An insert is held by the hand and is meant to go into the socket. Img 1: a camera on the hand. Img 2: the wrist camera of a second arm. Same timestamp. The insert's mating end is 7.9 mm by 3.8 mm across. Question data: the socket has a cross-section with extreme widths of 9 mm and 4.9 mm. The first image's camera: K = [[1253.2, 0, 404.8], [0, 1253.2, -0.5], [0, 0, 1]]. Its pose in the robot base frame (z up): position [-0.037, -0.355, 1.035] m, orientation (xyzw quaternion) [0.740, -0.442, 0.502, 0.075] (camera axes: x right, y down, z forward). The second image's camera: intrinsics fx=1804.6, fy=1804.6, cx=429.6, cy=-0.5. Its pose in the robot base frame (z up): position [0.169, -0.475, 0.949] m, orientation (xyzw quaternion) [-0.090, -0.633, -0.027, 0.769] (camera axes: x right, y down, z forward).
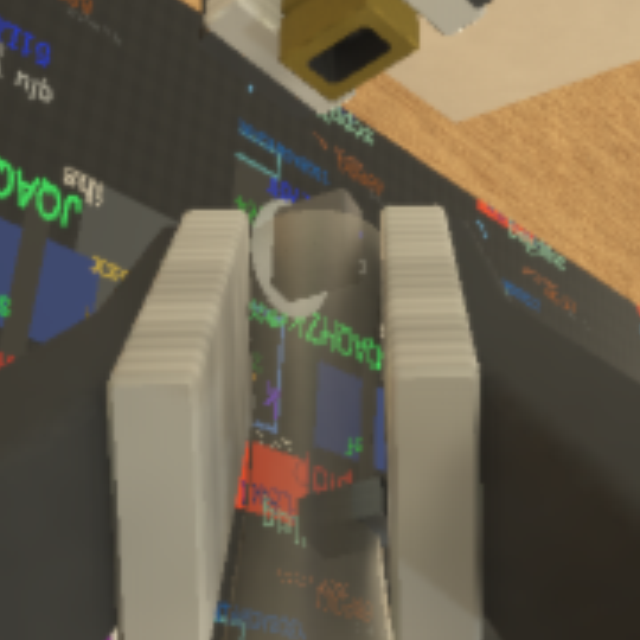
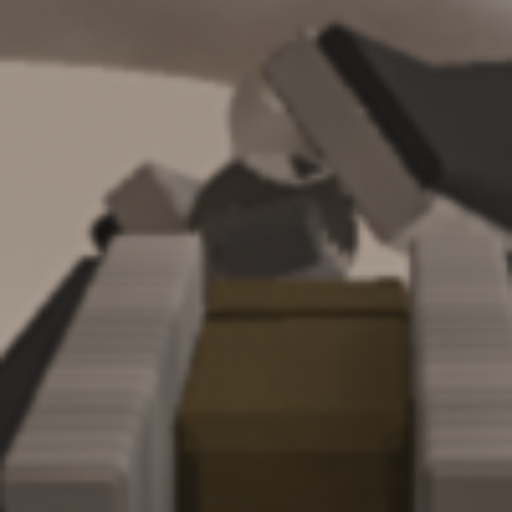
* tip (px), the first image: [317, 208]
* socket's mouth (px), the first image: [349, 56]
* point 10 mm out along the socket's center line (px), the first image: [349, 122]
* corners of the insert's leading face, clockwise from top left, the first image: [273, 208], [345, 186], [361, 208], [290, 230]
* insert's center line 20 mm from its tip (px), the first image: [313, 387]
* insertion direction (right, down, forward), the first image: [-0.04, -0.66, 0.75]
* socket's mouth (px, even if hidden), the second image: [310, 341]
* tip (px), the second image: [268, 256]
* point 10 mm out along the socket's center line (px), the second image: [315, 293]
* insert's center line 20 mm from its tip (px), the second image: [281, 187]
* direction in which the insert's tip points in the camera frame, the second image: [0.03, 0.17, -0.98]
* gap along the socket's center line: 19.2 mm
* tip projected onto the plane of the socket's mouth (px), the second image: [251, 344]
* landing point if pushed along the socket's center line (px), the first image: [320, 72]

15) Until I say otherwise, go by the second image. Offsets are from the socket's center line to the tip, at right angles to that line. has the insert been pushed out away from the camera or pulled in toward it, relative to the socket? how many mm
pushed out away from the camera, 0.8 mm

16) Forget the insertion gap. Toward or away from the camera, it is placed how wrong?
Too far away from the camera

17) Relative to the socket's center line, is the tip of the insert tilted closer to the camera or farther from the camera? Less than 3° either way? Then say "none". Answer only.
none

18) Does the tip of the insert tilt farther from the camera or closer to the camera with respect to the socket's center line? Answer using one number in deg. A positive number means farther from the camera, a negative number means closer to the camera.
0

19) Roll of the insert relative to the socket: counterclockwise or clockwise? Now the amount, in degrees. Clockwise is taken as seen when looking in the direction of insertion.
17° clockwise

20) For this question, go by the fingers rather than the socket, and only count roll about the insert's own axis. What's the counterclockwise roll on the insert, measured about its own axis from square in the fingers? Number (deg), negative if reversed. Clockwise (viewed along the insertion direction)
23

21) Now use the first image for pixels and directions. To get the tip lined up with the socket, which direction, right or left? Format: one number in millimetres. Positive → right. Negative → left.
3.1
